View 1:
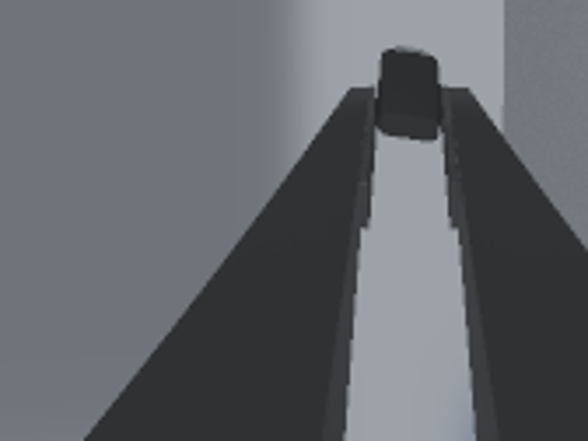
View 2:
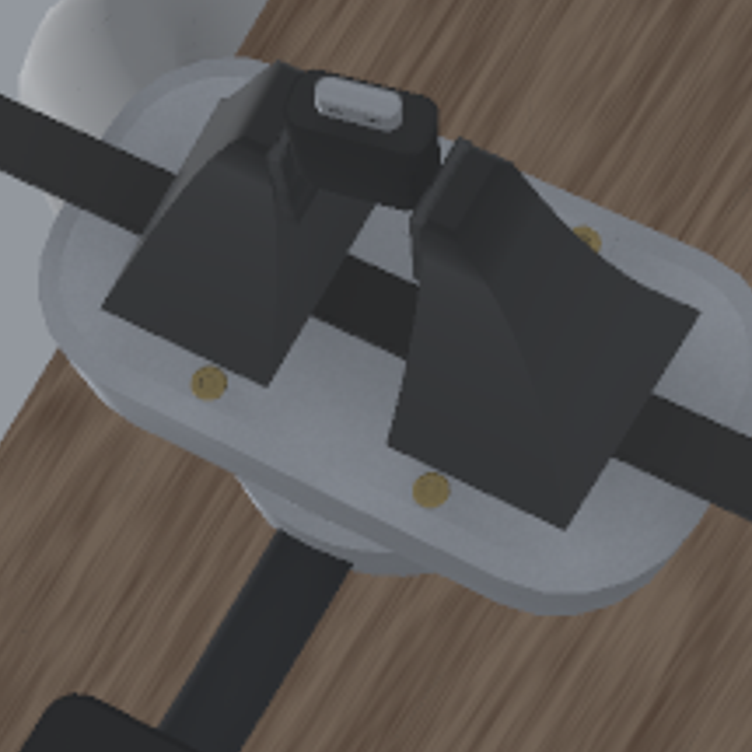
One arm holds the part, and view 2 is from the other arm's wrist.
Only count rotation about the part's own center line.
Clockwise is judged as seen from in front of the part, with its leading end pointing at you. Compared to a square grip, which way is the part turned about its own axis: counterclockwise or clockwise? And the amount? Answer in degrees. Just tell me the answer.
counterclockwise, 9°

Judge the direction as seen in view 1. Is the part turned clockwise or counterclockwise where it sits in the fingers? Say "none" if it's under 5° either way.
clockwise

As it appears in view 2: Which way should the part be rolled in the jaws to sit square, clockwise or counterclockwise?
clockwise
